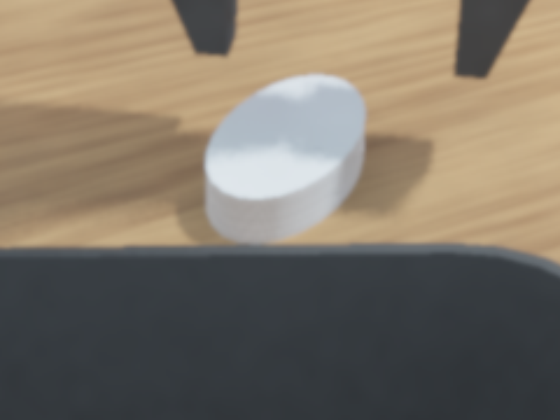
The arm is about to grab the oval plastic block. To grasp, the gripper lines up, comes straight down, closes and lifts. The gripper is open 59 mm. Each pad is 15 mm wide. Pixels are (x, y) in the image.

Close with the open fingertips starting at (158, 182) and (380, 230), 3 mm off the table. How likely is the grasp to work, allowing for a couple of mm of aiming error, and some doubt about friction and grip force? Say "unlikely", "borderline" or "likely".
likely
